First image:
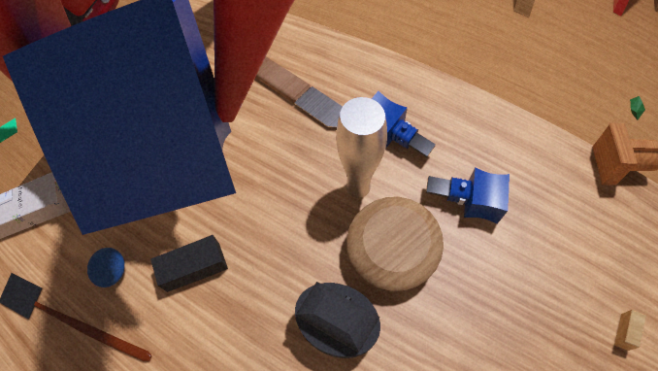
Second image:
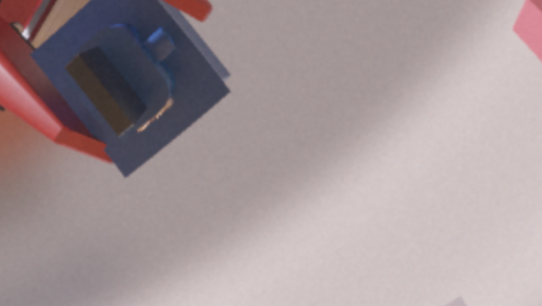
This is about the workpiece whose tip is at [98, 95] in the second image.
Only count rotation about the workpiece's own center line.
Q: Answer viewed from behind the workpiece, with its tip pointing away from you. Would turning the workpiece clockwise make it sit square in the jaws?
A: Yes

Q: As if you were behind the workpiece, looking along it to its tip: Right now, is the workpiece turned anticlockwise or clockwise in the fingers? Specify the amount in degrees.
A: Anticlockwise, 17.3 degrees

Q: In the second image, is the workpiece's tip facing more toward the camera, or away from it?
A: Toward

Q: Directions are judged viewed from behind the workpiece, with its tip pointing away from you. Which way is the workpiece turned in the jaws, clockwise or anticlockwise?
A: Anticlockwise
